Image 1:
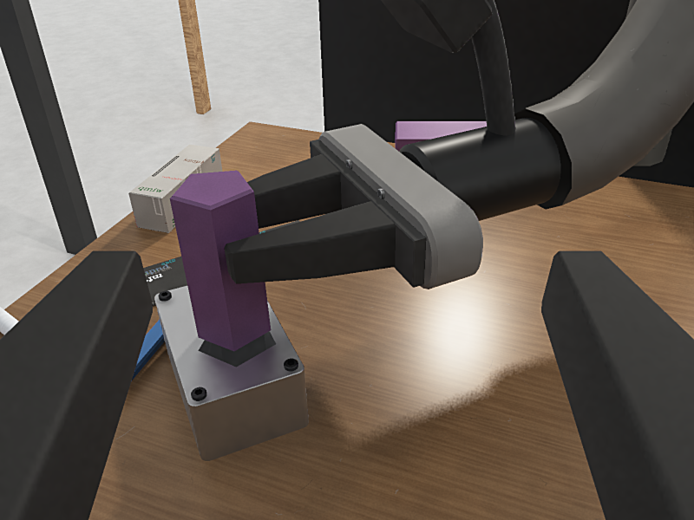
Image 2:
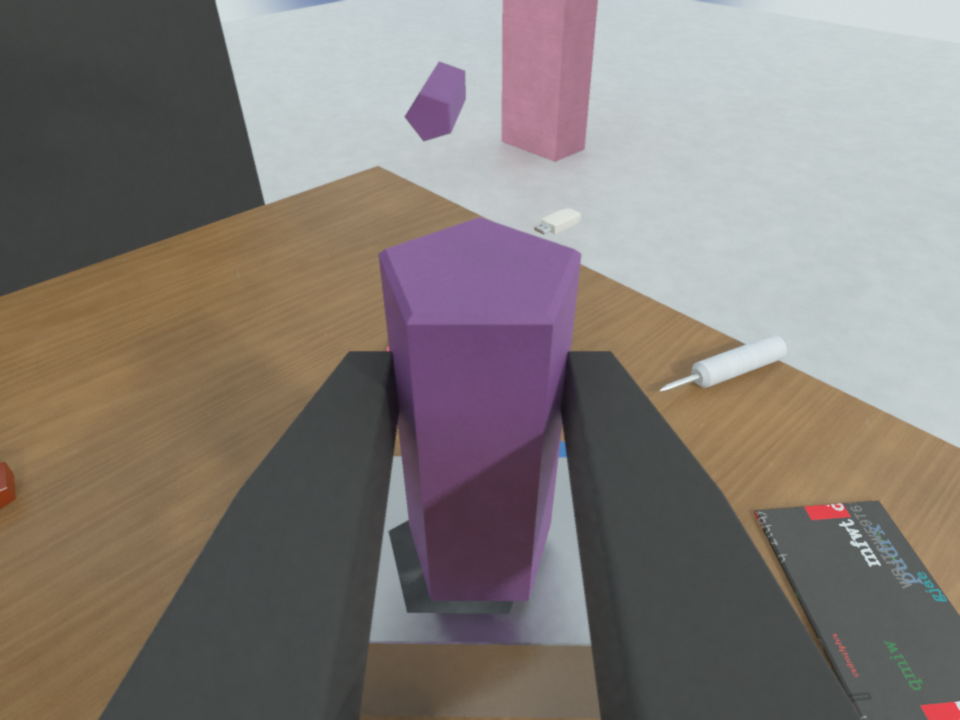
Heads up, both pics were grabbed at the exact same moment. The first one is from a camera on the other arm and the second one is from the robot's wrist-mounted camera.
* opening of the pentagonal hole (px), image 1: x=237, y=339
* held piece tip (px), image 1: x=235, y=328
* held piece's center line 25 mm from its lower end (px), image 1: x=228, y=287
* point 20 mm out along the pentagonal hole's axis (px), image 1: x=232, y=306
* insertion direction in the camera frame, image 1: [0.02, 0.82, 0.57]
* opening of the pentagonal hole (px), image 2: x=461, y=552
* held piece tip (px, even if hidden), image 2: x=479, y=546
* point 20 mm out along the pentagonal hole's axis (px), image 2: x=458, y=500
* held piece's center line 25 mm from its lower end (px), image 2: x=479, y=478
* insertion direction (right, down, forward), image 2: [0.01, 0.77, 0.63]
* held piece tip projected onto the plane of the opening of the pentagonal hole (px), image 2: x=480, y=554
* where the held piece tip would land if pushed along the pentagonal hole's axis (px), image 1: x=236, y=332
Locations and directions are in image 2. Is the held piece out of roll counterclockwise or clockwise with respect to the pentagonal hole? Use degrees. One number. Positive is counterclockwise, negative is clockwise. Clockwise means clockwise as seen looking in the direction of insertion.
1.2
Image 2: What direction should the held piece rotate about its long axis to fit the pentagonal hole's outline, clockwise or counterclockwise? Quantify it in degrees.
1.2 degrees clockwise
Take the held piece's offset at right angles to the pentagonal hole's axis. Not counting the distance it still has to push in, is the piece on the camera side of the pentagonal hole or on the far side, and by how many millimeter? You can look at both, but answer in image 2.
On the camera side, 1 mm.
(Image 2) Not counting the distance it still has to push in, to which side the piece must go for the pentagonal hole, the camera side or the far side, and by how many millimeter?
To the far side, 1 mm.
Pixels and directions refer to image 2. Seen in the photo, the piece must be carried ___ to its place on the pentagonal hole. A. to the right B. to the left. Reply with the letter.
B
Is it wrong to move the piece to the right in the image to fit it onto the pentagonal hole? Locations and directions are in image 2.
Yes
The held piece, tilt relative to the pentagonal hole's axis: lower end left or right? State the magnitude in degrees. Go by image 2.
0.8 degrees left
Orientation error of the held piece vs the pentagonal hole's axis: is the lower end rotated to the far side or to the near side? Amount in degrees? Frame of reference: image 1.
0.8 degrees to the near side
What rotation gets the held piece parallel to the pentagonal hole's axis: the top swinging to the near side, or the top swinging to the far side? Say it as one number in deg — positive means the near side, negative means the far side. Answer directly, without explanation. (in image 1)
0.8
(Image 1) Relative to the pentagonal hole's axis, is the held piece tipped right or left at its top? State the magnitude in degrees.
0.1 degrees left
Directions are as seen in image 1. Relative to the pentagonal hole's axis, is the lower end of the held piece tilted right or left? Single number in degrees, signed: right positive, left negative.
0.1
